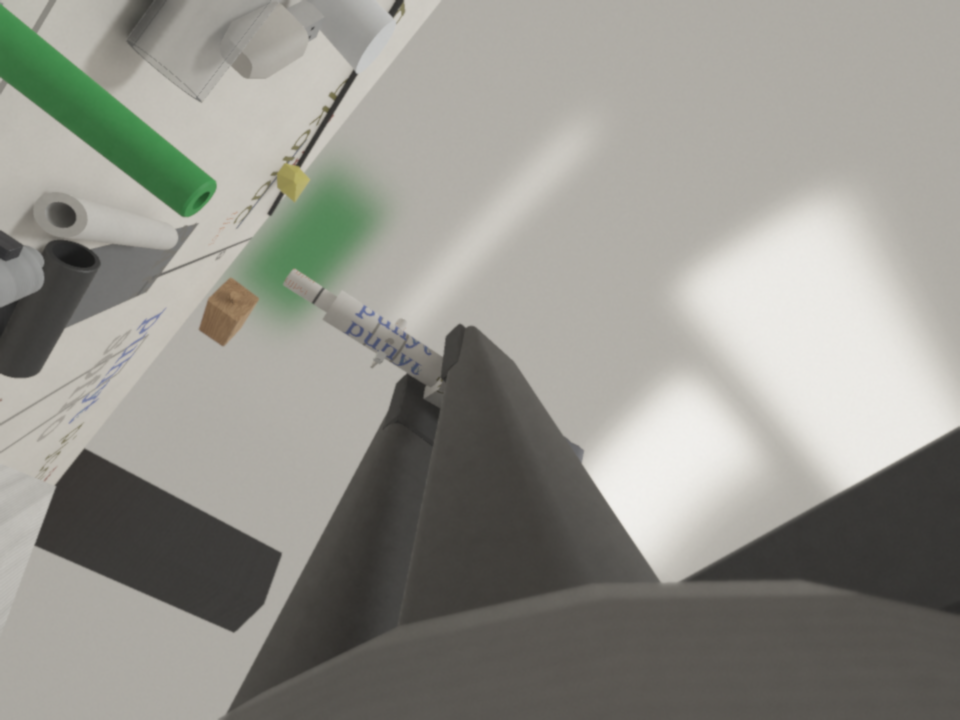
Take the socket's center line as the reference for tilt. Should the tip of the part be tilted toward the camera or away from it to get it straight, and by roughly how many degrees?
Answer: Toward the camera, 3°

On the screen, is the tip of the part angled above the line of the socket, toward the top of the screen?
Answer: No

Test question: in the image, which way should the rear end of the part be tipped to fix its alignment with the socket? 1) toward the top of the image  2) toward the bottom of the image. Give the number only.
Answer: 2

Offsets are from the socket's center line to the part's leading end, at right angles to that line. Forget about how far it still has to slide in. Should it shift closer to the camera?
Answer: No

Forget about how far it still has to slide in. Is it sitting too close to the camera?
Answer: Yes

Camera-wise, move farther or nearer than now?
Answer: Farther

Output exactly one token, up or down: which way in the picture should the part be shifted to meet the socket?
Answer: up
